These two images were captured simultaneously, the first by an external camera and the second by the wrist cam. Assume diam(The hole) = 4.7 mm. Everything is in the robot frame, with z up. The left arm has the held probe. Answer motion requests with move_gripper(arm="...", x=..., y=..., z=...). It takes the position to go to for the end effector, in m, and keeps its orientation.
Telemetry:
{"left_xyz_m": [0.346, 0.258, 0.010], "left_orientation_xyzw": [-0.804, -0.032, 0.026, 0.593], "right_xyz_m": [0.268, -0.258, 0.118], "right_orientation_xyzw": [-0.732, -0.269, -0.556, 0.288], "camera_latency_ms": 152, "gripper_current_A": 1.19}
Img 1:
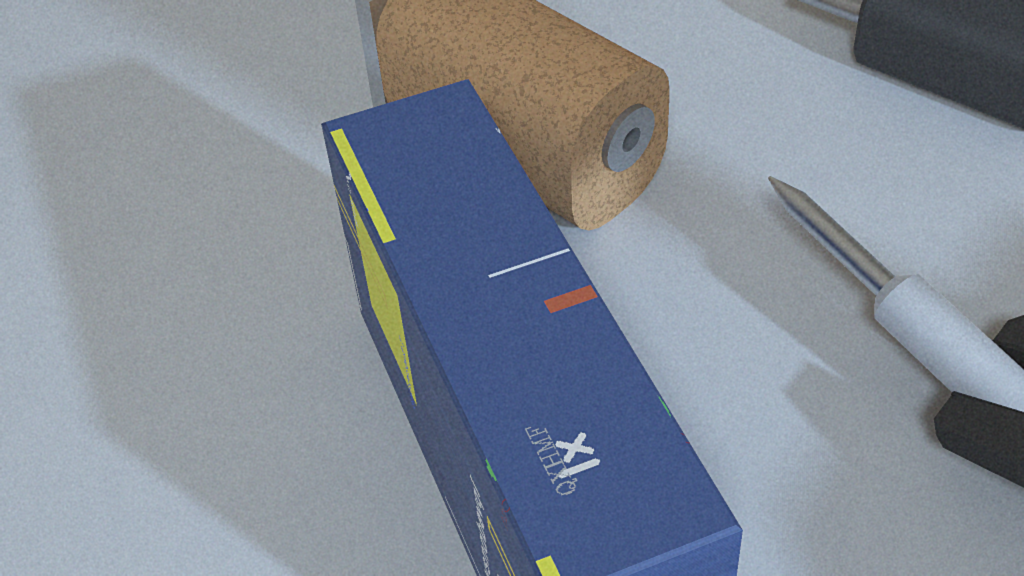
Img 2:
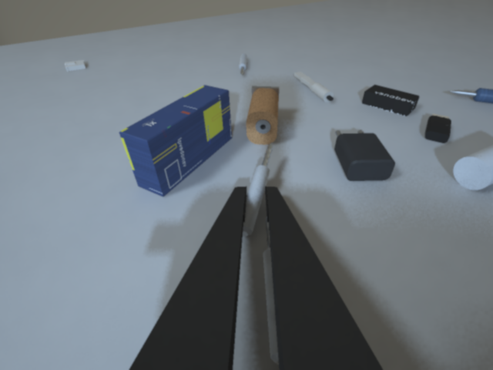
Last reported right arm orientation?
[-0.732, -0.269, -0.556, 0.288]
